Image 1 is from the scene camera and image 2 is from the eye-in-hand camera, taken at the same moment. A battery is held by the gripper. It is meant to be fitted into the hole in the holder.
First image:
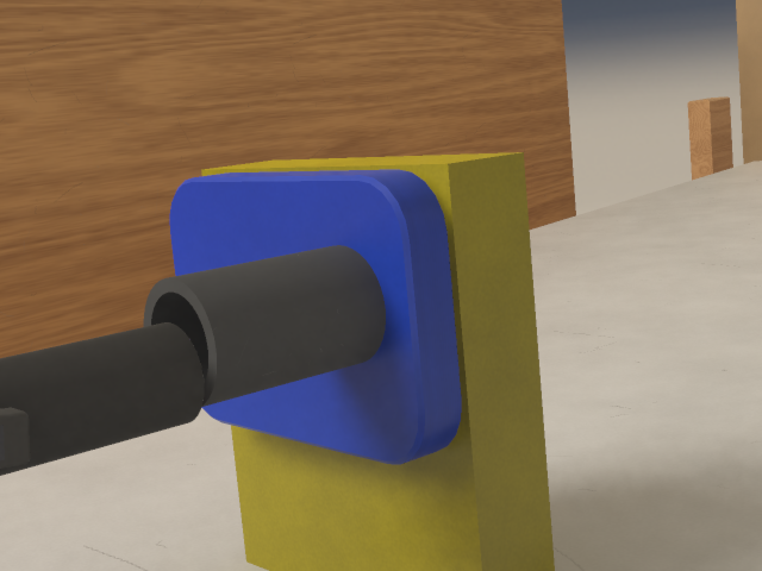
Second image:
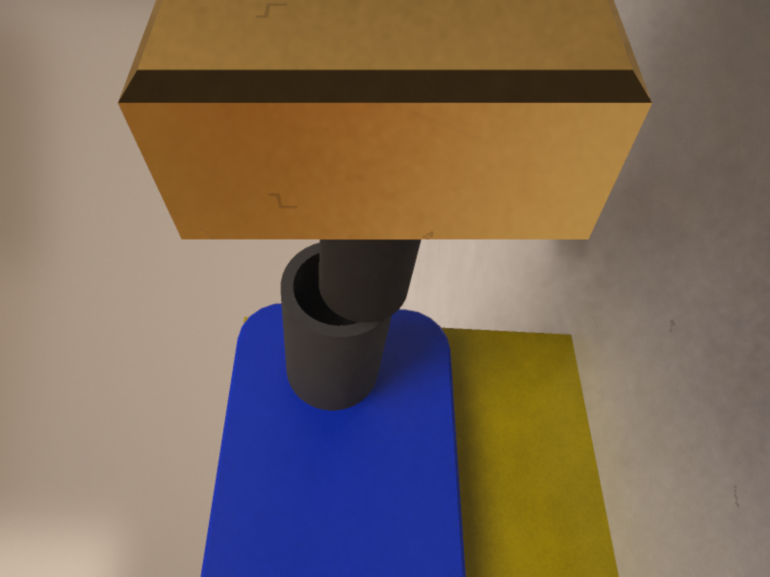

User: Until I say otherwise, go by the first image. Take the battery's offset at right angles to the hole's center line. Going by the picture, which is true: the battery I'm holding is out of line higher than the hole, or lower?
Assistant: lower
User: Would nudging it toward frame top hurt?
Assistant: No
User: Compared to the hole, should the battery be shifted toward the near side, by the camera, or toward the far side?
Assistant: Toward the near side, 1.1 mm.
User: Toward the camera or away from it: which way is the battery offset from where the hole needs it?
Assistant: Away
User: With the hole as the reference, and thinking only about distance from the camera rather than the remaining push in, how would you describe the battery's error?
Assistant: Further from the camera than the target
